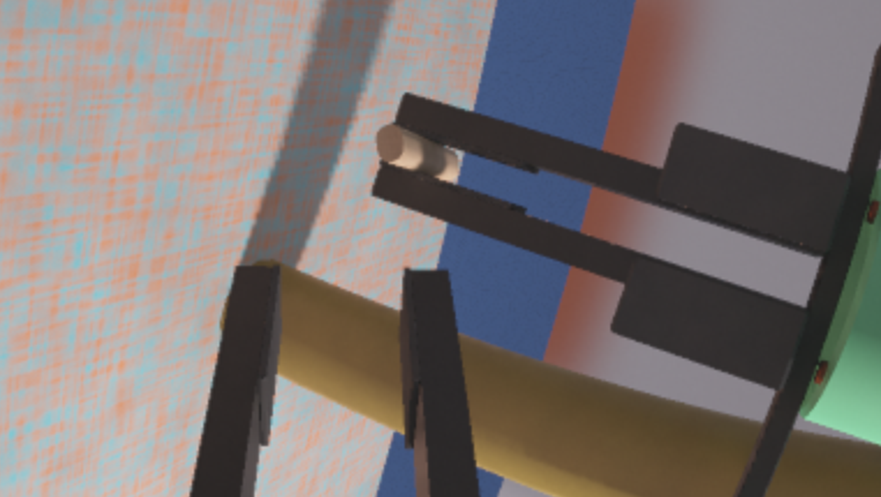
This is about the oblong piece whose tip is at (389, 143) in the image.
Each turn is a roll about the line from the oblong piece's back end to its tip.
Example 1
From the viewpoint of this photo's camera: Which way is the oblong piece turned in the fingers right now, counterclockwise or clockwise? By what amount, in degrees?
Counterclockwise, 28°

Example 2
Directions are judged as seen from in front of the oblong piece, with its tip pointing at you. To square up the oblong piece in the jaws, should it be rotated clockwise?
Yes

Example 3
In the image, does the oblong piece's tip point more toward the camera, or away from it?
Toward

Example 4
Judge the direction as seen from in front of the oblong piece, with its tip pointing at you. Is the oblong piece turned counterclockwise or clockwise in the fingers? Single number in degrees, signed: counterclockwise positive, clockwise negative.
28
